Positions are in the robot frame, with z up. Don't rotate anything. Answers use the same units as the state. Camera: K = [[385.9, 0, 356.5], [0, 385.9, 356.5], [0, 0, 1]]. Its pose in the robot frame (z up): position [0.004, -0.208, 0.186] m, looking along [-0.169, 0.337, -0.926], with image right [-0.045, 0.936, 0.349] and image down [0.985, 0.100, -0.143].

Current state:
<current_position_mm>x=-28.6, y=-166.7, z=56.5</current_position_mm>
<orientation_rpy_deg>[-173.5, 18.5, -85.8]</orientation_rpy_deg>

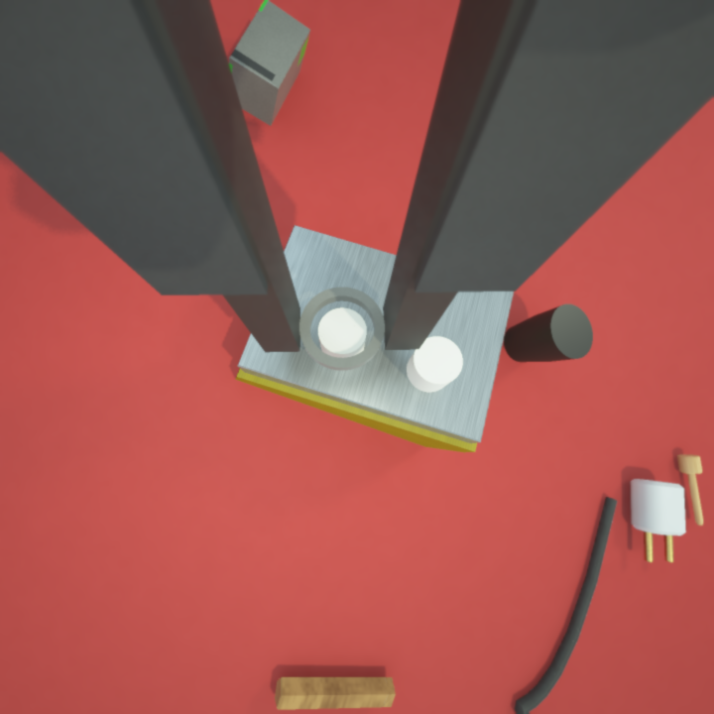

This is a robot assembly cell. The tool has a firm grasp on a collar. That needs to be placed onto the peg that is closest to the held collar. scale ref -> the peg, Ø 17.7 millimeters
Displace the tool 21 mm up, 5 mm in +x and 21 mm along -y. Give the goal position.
x=-23.6, y=-187.7, z=77.5

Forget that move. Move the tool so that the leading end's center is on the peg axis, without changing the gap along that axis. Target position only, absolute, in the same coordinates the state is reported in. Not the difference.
x=-28.6, y=-166.6, z=56.5
